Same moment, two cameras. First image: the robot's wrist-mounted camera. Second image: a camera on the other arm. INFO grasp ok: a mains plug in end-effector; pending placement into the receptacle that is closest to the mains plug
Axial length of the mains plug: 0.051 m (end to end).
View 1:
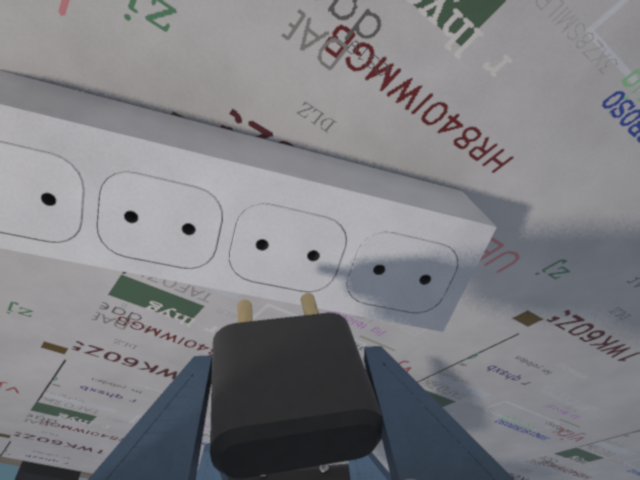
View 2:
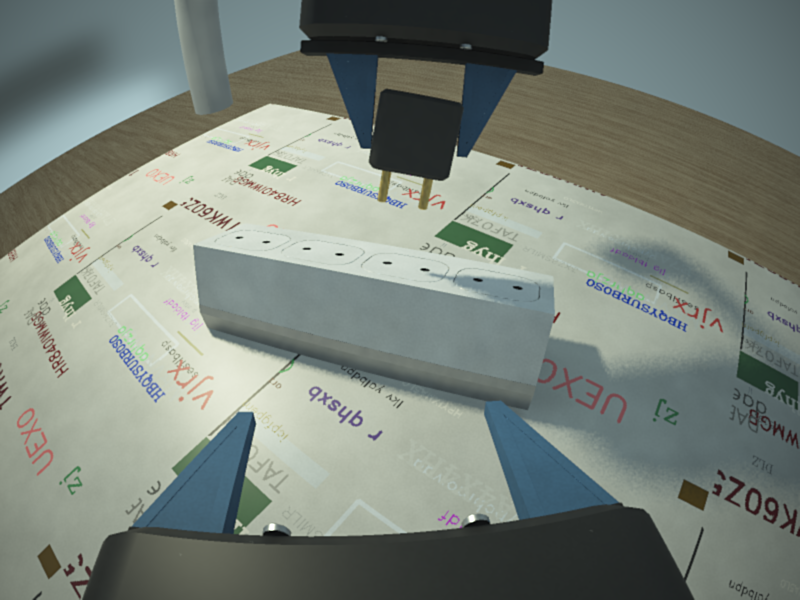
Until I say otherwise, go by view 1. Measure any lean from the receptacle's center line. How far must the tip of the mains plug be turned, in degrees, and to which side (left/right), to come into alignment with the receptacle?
6 degrees, right
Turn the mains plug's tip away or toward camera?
away
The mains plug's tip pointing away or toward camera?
toward
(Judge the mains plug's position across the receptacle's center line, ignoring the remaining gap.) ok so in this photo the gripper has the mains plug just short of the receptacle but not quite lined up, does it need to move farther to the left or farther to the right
farther to the right
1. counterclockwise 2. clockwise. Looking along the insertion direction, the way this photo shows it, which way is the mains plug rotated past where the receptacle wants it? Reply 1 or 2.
1
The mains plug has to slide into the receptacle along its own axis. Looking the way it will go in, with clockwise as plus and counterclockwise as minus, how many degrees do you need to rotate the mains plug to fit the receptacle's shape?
+16°
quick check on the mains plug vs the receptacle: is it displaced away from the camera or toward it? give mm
away from the camera, 0.9 mm
